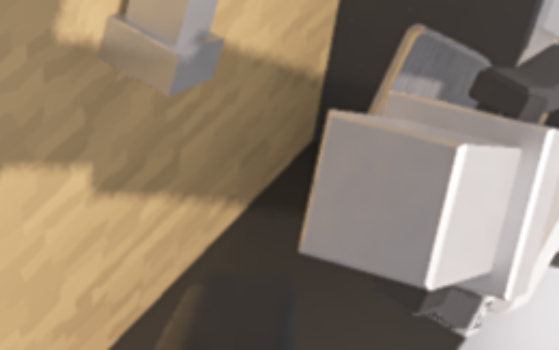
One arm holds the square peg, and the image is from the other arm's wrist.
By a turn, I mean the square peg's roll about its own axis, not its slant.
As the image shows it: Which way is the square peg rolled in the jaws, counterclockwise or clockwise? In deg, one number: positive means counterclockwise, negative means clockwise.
14

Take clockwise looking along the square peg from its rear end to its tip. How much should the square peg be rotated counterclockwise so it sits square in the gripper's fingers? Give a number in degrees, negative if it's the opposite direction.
14

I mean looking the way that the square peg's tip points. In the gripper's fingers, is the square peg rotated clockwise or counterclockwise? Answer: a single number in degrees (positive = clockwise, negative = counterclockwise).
14
